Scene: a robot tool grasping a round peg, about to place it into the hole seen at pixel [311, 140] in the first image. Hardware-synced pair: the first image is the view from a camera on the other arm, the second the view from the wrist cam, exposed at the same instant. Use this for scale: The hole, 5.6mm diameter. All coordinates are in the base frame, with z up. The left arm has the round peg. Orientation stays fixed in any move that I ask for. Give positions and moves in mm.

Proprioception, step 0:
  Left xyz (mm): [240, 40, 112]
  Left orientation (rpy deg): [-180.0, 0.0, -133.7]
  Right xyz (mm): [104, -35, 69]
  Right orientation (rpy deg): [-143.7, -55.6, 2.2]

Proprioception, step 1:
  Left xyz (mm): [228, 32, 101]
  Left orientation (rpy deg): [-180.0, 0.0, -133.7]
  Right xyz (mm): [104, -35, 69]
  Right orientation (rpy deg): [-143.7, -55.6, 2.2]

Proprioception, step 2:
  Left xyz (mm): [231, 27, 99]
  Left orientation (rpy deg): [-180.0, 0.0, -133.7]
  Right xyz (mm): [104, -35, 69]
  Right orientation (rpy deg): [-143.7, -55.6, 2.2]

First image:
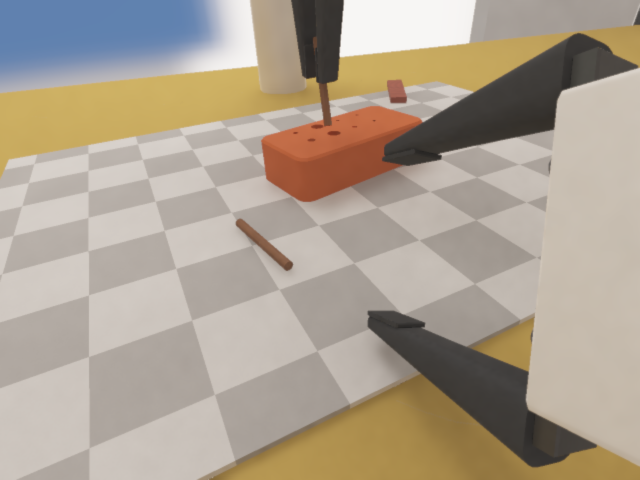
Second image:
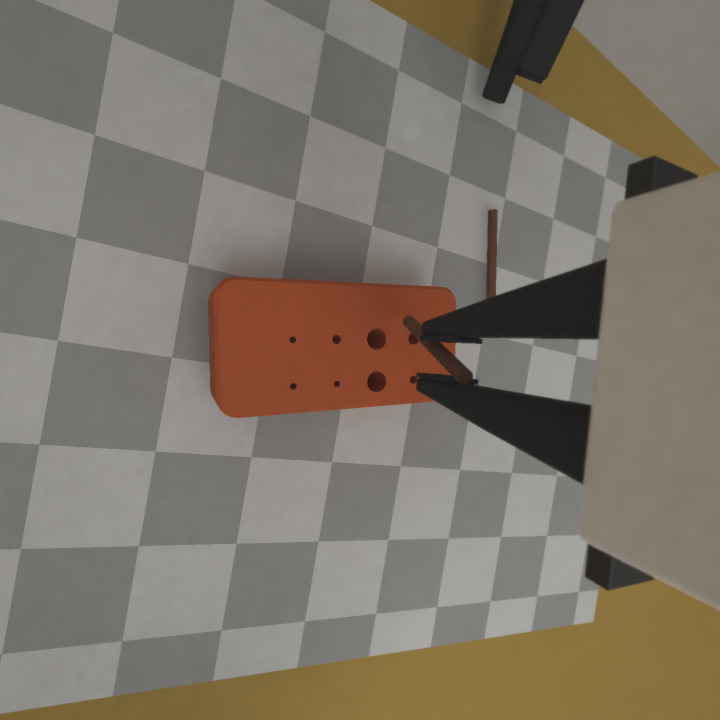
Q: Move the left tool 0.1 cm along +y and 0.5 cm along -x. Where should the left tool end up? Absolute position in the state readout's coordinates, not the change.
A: [226, 28, 99]
